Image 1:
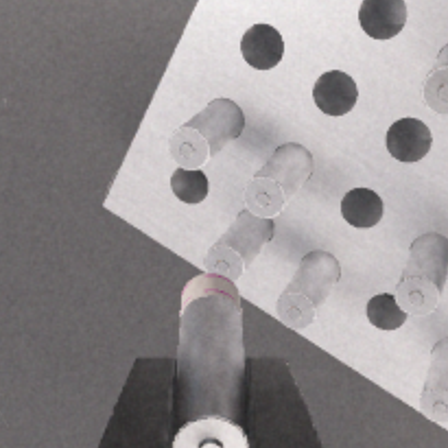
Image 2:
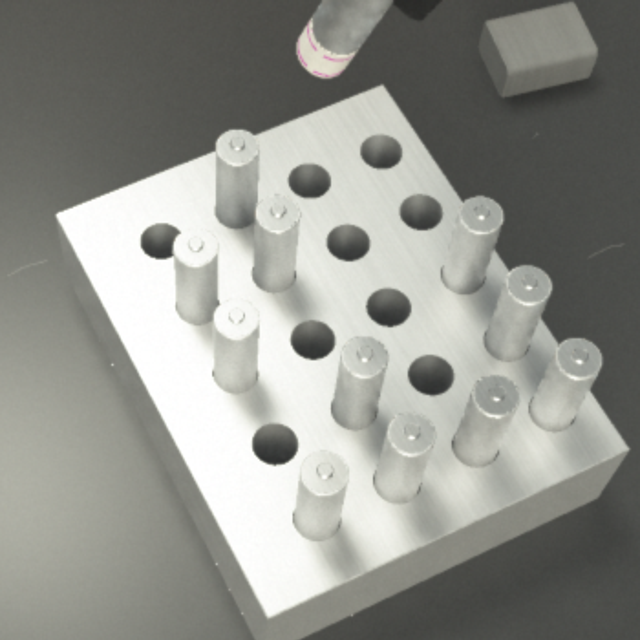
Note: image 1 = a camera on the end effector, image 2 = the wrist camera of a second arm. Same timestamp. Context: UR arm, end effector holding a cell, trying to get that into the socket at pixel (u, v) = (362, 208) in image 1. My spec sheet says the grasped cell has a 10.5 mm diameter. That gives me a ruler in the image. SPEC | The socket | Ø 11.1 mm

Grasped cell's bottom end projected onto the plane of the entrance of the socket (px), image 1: (318, 160)
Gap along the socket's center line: 80.8 mm
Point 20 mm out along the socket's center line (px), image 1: (345, 237)
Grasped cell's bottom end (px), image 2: (321, 53)
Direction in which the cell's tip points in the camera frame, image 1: [0.01, -0.50, 0.86]
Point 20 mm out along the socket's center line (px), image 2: (318, 295)
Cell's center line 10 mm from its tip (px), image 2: (340, 26)
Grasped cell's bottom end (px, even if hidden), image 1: (210, 298)
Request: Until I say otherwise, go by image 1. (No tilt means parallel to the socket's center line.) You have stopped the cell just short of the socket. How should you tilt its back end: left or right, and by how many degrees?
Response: Left, 20°
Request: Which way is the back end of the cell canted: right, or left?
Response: It's canted right.
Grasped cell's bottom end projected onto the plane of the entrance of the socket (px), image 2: (298, 282)
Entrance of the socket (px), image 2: (312, 340)
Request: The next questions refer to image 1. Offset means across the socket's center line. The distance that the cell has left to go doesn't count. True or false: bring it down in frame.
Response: True
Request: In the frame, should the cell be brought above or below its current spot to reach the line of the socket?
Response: Below
